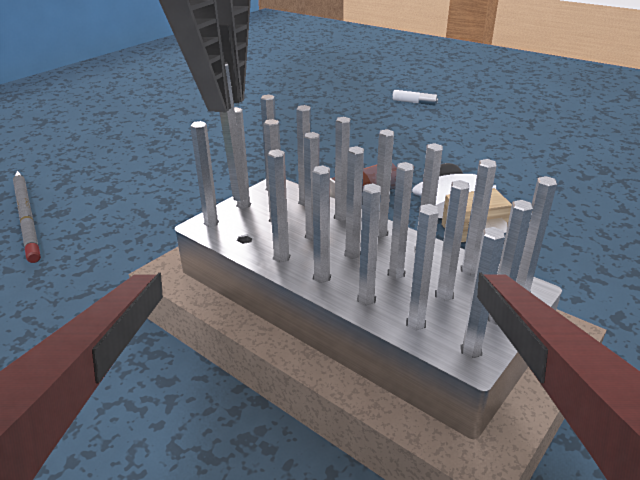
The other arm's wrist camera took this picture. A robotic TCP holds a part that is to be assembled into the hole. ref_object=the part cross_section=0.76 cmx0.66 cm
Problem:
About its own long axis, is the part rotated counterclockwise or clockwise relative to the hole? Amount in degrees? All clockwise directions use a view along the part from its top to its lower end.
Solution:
Unclear from this view: somewhere between 3 deg clockwise and 25 deg counterclockwise. A closer look or another angle would help.

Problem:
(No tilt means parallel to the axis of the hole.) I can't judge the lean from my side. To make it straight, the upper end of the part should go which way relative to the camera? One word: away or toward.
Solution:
toward

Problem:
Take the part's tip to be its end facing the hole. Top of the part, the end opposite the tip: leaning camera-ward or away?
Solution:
Away

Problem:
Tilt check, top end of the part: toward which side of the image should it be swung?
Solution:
Right

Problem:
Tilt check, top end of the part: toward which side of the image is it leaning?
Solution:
Left

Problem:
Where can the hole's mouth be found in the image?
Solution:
(244, 239)

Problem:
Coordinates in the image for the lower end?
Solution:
(240, 198)

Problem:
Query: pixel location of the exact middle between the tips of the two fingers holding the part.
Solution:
(226, 105)

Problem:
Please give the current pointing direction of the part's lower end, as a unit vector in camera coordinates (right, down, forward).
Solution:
[0.07, 0.86, 0.50]

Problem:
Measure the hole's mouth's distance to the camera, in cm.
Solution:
28.8 cm

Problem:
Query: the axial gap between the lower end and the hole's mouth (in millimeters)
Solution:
22.5 mm

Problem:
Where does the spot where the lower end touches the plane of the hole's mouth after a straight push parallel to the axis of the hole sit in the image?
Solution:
(244, 238)

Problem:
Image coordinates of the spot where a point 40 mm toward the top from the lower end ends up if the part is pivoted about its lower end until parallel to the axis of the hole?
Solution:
(232, 118)

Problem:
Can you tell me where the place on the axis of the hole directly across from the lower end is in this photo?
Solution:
(241, 199)
